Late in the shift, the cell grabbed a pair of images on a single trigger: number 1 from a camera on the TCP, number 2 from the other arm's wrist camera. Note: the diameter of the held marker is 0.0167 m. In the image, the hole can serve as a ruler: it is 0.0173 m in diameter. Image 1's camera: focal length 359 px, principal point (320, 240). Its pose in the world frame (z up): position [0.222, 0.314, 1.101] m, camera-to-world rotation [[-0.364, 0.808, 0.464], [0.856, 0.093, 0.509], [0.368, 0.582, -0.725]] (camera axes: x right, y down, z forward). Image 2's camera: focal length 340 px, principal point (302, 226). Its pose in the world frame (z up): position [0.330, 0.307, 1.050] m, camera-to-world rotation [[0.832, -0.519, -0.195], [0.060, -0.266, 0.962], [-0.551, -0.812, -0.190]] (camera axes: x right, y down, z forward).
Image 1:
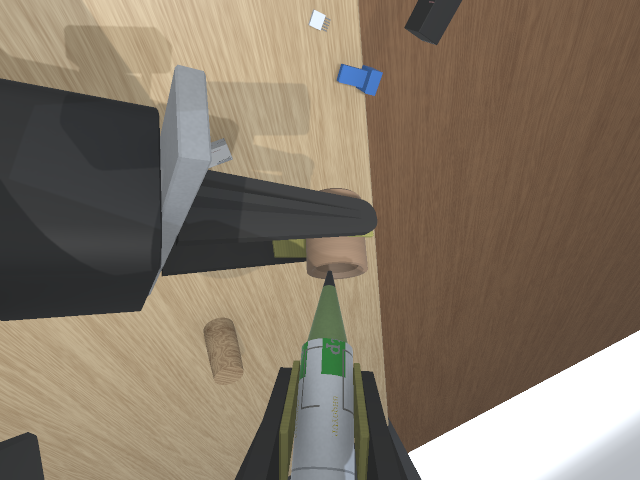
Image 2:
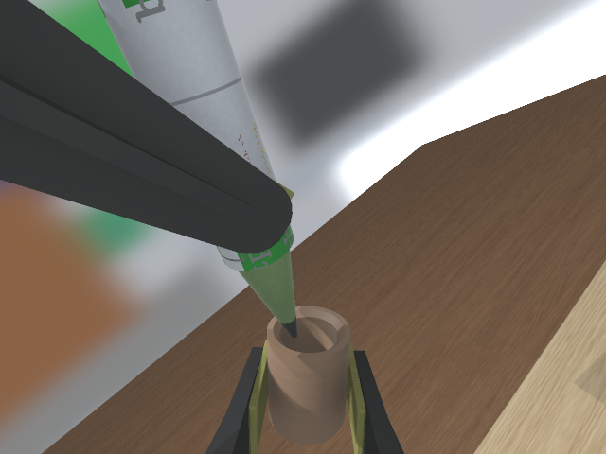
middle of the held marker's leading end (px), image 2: (294, 335)

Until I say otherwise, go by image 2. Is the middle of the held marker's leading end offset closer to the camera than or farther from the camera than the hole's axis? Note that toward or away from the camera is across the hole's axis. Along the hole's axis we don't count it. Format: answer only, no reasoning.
closer

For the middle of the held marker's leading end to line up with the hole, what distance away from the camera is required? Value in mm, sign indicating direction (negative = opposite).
5.8

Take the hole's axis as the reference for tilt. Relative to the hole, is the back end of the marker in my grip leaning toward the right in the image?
No

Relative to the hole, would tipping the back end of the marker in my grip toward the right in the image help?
Yes
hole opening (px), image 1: (337, 271)
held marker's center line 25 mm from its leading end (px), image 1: (327, 331)
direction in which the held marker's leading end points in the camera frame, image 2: [0.25, 0.81, 0.53]

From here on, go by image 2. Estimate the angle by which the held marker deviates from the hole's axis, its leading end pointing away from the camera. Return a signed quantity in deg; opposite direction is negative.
14

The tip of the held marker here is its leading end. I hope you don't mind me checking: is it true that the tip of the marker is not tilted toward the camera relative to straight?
Yes
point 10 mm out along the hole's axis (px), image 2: (309, 299)
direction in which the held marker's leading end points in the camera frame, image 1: [0.05, -0.75, 0.66]
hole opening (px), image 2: (308, 328)
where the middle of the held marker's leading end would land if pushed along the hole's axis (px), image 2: (294, 341)

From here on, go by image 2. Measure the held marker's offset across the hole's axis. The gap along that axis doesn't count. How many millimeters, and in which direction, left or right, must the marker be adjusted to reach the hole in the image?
4.0 mm, right

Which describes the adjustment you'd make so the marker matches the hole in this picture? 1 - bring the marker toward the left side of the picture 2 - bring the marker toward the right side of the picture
2
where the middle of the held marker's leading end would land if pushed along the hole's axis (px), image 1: (329, 266)
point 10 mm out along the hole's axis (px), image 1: (338, 295)
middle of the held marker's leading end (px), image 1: (329, 271)
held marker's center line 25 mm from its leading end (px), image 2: (267, 267)
